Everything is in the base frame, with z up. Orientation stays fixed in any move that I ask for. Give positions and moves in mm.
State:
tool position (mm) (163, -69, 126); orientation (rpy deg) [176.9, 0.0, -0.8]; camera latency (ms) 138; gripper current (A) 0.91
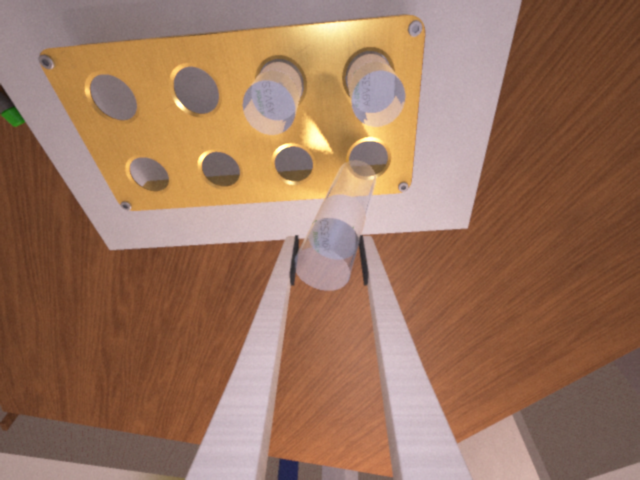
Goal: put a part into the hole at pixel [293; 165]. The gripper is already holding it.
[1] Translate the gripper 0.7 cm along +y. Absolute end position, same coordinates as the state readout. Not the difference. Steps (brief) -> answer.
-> Now at (163, -69, 126)
Move by (0, 7, 0)
x: 163 + 0 = 163
y: -69 + 7 = -62
z: 126 + 0 = 126
Answer: (163, -62, 126)
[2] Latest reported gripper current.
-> 0.91 A
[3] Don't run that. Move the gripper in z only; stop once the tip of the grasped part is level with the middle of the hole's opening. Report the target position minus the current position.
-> (0, 0, -19)
